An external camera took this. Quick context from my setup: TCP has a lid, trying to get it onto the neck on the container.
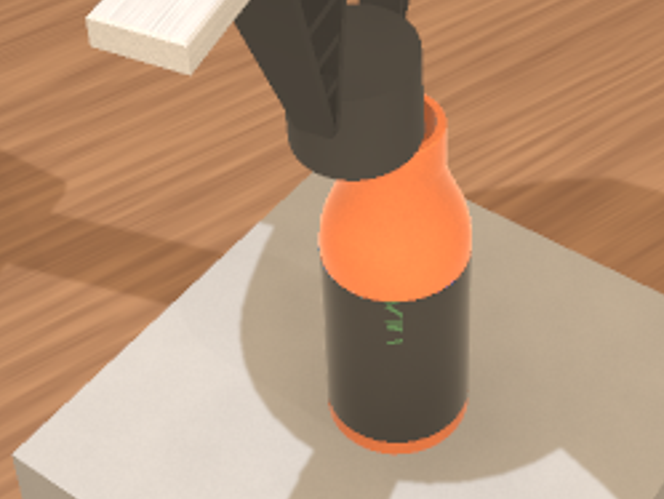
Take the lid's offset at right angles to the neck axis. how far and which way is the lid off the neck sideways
7.2 mm left
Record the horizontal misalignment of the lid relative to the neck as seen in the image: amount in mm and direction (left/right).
7.2 mm left
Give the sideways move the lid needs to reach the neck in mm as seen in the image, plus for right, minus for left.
+7.2 mm
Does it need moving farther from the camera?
Yes.
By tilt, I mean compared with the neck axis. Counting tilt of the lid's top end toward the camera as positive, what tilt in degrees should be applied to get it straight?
-3°
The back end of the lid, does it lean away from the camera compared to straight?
No
